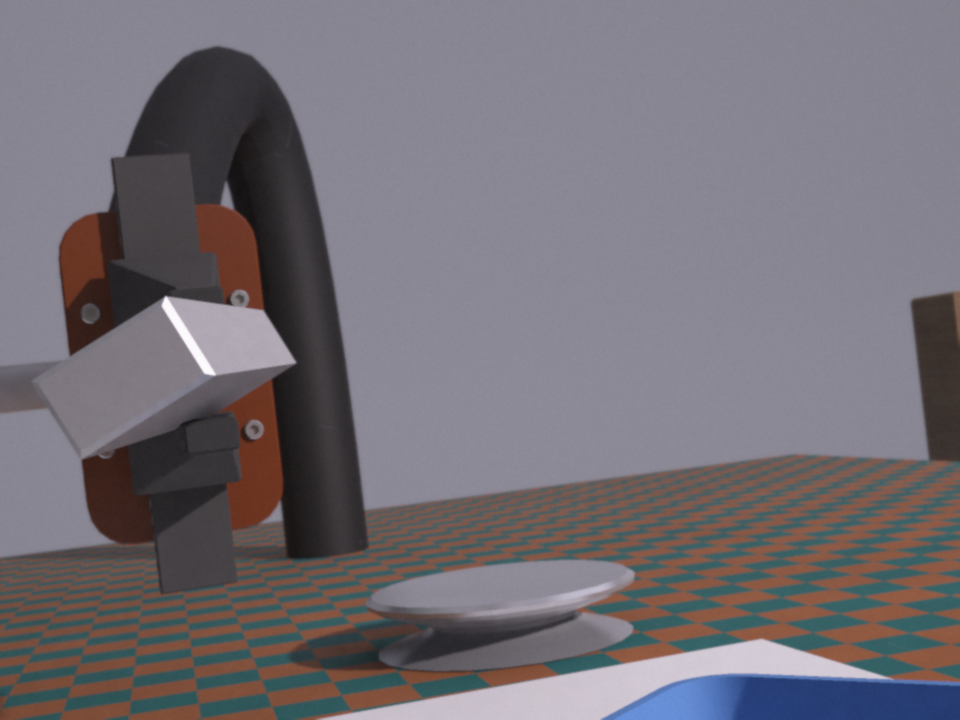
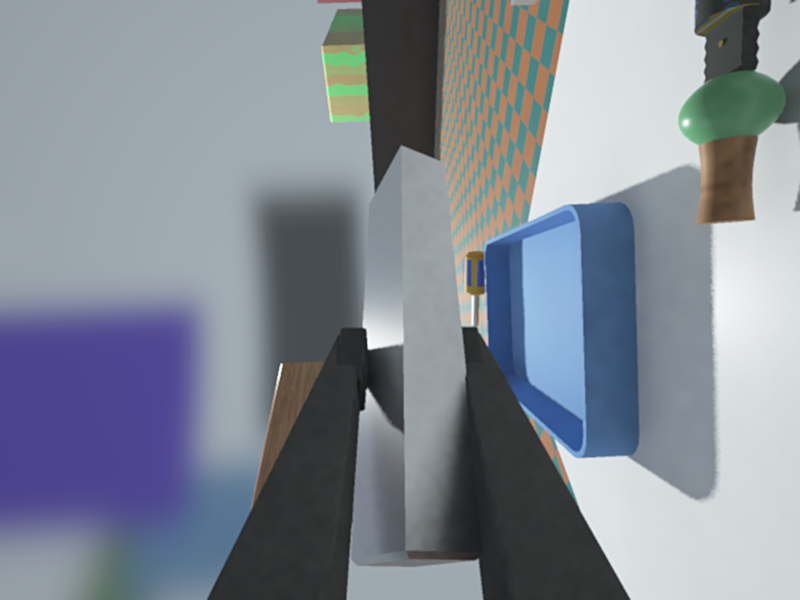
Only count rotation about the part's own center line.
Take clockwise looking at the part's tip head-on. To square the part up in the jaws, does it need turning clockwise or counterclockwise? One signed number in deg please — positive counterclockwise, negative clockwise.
-26

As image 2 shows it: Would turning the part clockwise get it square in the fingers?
No

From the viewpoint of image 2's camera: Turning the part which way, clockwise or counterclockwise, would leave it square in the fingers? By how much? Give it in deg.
26° counterclockwise

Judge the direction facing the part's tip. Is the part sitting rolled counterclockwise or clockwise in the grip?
Counterclockwise
